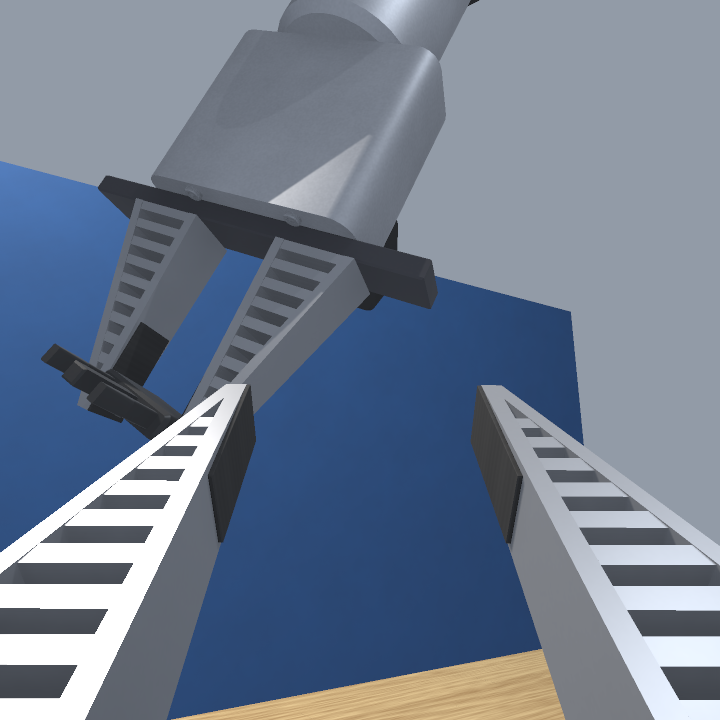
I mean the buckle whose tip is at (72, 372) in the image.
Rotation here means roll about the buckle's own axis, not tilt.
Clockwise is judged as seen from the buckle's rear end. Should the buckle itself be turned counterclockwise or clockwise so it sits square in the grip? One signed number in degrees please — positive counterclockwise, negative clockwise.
-10.4
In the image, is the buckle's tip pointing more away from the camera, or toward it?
toward
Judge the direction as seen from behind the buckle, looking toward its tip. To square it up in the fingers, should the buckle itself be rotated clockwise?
yes
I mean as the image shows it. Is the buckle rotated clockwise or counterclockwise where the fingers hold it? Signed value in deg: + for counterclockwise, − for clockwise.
-10.4
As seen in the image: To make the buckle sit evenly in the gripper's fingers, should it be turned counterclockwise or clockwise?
counterclockwise
